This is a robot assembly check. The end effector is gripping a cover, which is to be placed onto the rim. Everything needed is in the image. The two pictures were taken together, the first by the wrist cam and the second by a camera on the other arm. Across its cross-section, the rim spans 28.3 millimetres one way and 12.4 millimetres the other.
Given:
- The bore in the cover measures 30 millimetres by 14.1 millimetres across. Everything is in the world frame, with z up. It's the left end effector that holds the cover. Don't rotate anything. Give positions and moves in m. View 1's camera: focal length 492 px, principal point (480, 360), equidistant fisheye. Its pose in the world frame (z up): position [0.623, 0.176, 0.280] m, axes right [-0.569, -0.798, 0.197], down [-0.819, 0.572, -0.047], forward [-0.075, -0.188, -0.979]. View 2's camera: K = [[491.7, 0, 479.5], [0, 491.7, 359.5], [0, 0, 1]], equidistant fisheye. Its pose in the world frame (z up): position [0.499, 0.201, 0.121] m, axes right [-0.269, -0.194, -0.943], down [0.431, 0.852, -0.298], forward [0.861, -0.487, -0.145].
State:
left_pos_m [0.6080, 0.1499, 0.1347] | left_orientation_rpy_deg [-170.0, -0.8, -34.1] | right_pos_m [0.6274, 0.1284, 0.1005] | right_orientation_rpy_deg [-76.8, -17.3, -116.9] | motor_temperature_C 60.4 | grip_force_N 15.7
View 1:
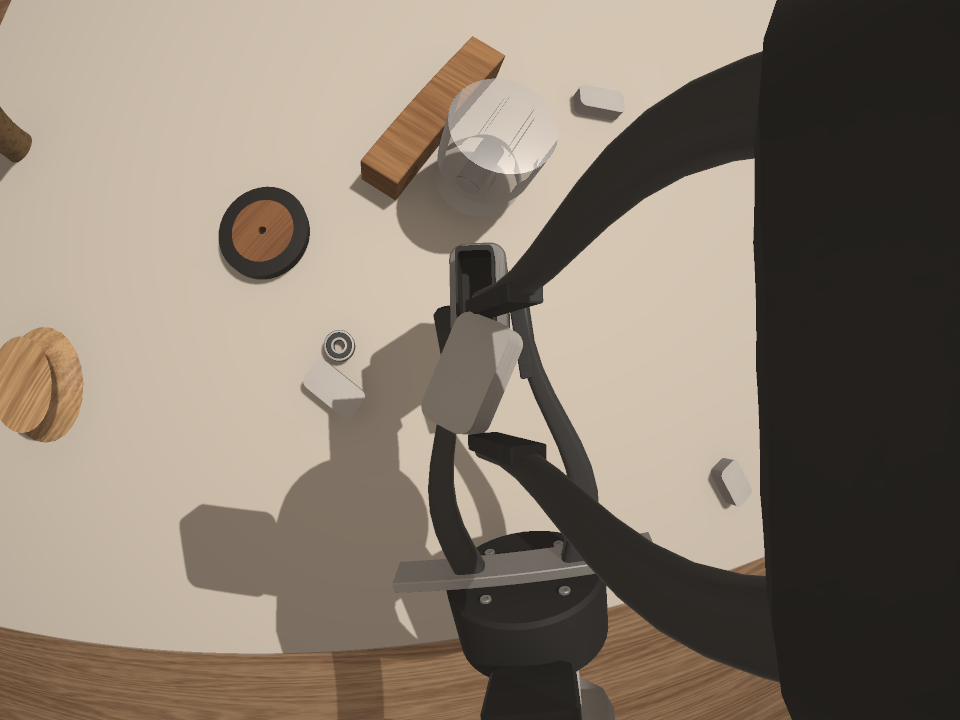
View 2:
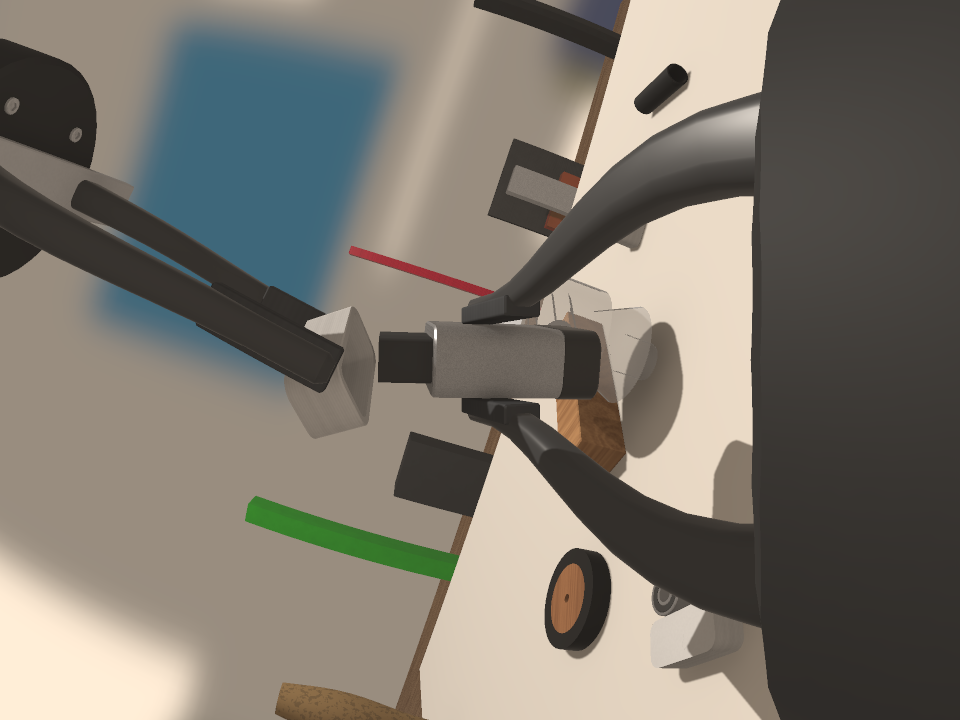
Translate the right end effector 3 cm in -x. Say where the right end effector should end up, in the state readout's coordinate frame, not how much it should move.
[0.5974, 0.1284, 0.1005]
